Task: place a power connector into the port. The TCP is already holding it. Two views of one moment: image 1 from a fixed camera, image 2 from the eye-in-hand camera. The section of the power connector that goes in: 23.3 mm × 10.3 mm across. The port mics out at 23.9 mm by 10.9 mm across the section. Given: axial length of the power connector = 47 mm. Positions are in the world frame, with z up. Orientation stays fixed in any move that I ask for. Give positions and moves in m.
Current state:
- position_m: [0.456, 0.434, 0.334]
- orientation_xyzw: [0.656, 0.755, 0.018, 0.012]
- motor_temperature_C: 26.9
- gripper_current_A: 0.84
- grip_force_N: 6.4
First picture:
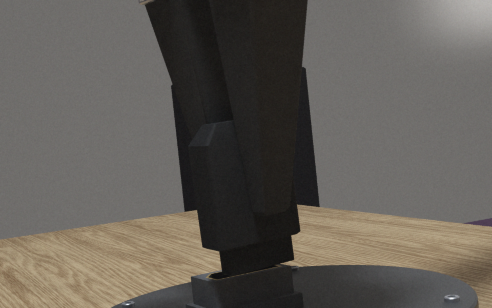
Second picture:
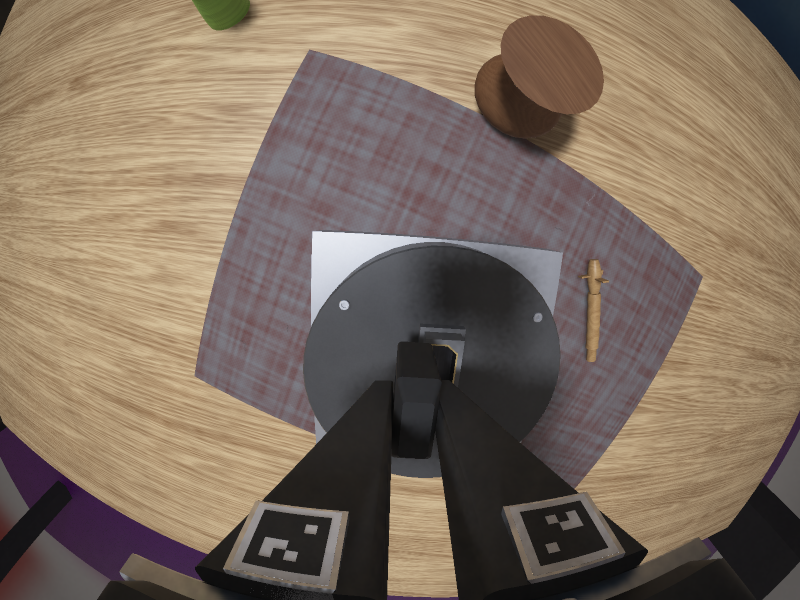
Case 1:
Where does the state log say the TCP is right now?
[0.456, 0.434, 0.334]
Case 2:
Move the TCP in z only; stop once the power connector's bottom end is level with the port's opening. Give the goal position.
[0.456, 0.434, 0.331]
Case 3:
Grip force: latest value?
6.4 N
